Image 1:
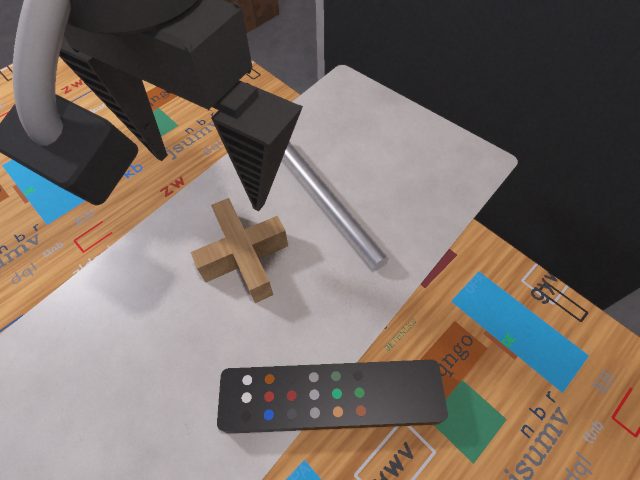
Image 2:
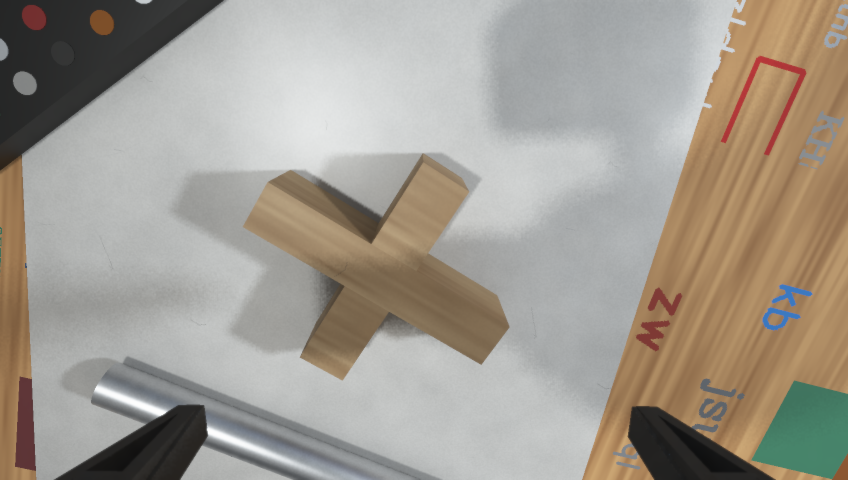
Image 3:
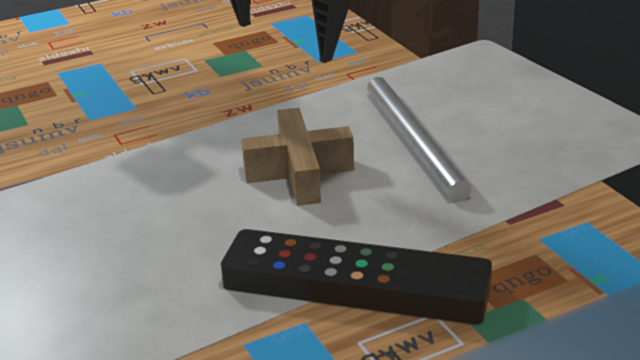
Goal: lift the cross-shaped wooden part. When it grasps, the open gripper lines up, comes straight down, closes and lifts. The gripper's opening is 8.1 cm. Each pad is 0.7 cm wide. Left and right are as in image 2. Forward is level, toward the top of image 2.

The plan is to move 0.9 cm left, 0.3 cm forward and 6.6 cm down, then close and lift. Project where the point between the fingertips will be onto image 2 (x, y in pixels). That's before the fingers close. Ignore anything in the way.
(391, 281)

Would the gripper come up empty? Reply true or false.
true
